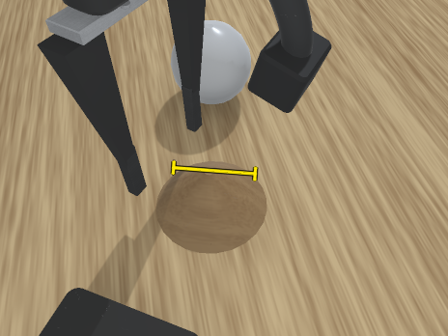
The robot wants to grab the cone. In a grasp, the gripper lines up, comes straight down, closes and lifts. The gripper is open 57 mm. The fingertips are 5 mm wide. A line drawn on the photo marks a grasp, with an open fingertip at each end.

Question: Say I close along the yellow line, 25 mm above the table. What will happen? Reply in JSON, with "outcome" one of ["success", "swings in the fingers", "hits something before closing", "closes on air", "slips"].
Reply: {"outcome": "slips"}
